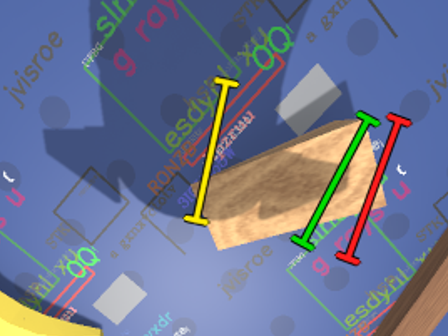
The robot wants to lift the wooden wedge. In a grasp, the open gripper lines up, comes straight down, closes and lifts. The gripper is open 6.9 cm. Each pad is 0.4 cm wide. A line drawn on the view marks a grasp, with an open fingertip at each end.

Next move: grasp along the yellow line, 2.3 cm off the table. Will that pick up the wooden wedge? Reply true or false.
false
